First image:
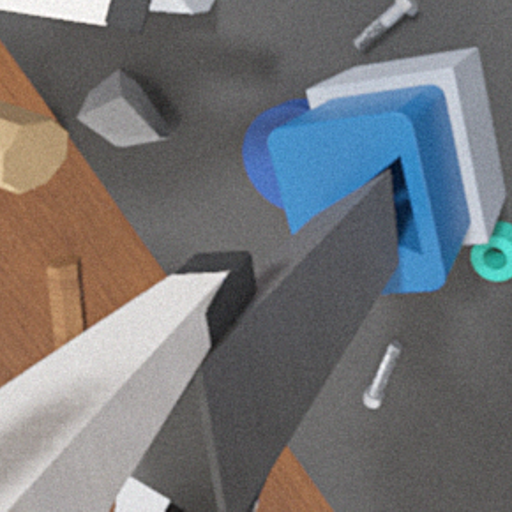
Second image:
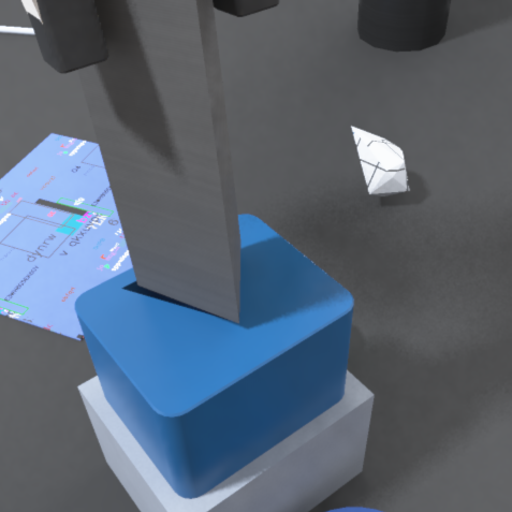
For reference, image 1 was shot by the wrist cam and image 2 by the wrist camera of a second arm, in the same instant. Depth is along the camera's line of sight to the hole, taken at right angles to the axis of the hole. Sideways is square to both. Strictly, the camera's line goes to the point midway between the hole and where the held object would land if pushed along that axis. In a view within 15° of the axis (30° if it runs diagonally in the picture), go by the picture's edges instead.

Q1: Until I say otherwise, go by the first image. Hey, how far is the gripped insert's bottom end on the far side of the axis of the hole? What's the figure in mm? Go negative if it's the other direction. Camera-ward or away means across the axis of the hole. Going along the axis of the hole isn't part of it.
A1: 4
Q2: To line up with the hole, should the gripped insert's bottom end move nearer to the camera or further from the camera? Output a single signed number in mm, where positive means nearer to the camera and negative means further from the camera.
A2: 4
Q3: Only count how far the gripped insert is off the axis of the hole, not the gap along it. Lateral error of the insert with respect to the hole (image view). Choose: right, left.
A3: Left
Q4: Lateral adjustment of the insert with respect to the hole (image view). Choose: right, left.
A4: Right
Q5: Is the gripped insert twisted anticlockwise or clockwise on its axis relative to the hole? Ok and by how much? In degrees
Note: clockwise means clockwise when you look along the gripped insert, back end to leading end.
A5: 6.9° clockwise
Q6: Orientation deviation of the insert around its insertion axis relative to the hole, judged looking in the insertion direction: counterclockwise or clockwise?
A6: clockwise
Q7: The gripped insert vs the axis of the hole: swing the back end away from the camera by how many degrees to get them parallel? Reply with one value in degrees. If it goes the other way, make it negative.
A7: 2.2
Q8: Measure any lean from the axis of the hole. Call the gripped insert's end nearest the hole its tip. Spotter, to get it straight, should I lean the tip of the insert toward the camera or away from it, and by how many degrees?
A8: Toward the camera, 2.2°
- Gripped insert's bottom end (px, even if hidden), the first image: [368, 215]
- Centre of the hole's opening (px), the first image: [383, 209]
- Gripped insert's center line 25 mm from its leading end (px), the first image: [332, 256]
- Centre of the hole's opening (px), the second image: [194, 280]
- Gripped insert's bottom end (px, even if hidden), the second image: [206, 283]
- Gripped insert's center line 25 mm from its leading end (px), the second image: [192, 203]
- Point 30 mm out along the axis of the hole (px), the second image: [180, 183]
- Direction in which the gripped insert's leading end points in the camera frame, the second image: [0.08, 0.68, 0.73]
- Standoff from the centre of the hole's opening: 2 mm
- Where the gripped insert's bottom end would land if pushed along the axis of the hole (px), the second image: [206, 288]
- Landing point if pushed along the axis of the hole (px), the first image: [370, 213]
